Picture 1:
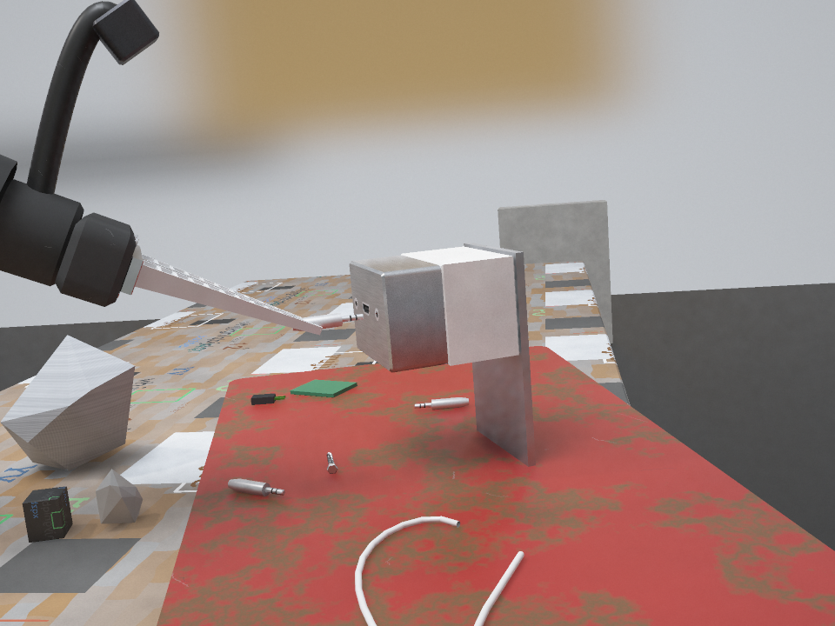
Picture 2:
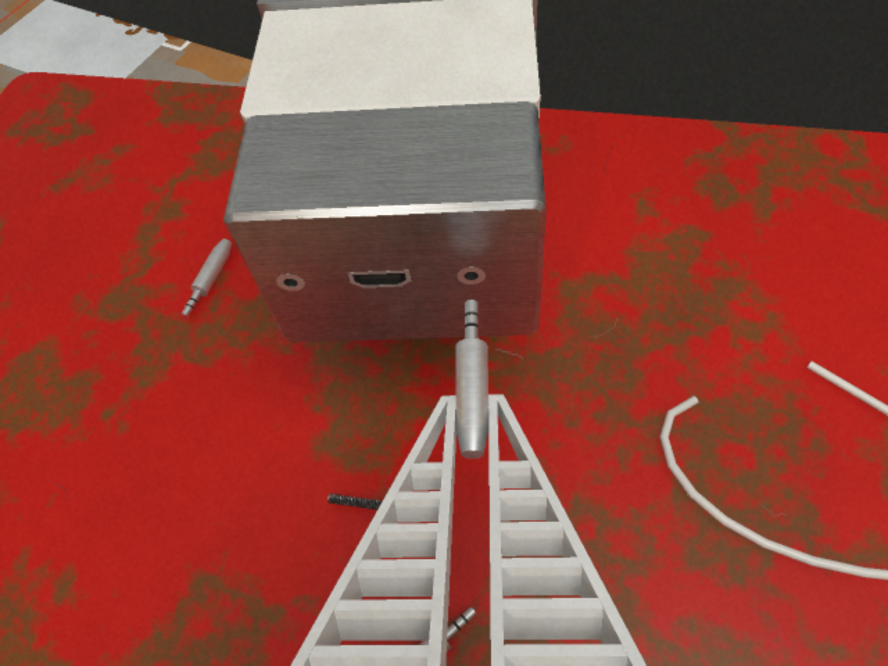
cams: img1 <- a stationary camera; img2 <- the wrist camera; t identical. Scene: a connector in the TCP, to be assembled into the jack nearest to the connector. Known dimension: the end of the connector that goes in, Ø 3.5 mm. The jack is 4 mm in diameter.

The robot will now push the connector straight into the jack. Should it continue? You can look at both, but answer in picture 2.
Yes. It's lined up and straight, so slide it straight in.

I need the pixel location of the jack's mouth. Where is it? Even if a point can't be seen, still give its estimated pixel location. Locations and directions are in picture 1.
(376, 314)

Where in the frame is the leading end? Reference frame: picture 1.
(363, 316)

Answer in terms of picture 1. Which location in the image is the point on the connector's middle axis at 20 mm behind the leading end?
(331, 320)

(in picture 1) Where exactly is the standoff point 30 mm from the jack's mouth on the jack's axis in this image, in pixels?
(329, 321)

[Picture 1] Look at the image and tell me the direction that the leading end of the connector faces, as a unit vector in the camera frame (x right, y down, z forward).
[0.95, -0.13, 0.30]

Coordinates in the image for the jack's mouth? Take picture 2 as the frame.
(471, 275)

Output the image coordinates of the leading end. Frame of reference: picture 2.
(471, 301)

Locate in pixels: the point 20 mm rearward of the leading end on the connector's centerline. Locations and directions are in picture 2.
(471, 367)

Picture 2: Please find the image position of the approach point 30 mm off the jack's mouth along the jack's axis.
(472, 371)

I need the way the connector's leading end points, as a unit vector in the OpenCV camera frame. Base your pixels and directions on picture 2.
[0.01, -0.85, 0.53]

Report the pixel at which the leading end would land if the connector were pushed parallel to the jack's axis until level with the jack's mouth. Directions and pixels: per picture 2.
(471, 275)

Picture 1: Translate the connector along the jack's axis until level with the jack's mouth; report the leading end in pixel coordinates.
(376, 314)
